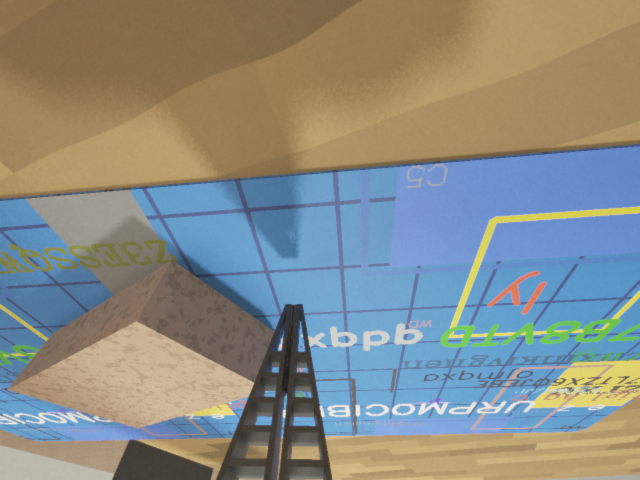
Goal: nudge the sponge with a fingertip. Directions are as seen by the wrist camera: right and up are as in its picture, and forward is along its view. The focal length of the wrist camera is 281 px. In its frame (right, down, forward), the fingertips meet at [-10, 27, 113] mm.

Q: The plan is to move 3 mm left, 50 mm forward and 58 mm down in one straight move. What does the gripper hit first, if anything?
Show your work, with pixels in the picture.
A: Path of the gripper's tip: [294, 307] to [297, 386]
Height above the table: 17 mm to 17 mm
Nothing is in the way.
Answer: Nothing
